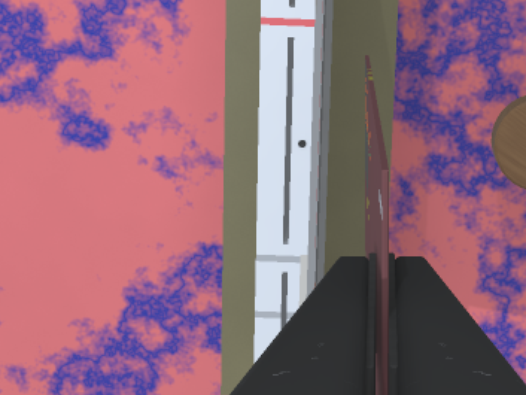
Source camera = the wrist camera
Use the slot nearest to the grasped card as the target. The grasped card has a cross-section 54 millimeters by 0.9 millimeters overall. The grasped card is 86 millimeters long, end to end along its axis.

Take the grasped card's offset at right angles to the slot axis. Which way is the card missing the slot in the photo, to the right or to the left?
It's missing it to the right.
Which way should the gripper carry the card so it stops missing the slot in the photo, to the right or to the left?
It should carry it to the left.
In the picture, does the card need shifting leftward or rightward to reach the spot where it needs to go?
It needs shifting leftward.
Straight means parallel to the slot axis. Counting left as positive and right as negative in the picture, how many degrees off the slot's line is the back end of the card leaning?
-2.4°
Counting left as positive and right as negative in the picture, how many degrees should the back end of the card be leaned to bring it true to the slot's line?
2.4°
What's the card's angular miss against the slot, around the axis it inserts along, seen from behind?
2.5 degrees counterclockwise
